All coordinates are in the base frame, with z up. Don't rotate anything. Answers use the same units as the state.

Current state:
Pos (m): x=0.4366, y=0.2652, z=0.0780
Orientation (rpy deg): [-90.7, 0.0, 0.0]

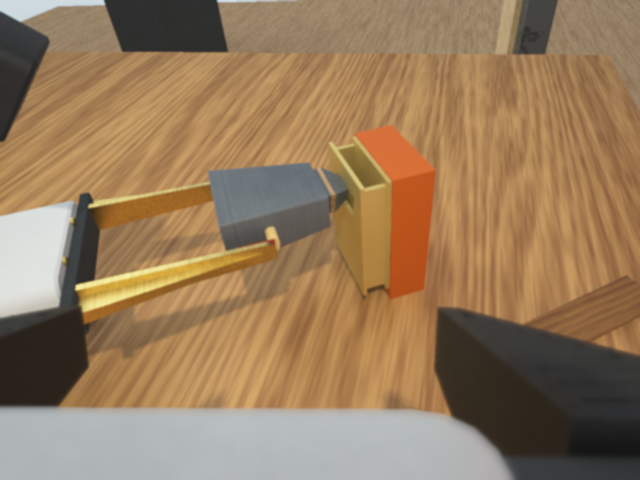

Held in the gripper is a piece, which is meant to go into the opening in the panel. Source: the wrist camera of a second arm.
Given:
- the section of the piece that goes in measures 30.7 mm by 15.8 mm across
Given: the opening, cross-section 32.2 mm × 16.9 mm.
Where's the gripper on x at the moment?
0.4366 m

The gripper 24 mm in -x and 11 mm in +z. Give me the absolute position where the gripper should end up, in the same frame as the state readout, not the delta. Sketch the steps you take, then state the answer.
Now at x=0.4366, y=0.2652, z=0.0780
Move by x=-0.0240, y=0.0000, z=0.0110
x: 0.4366 - 0.0240 = 0.4126
y: 0.2652 + 0.0000 = 0.2652
z: 0.0780 + 0.0110 = 0.0890
Answer: x=0.4126, y=0.2652, z=0.0890
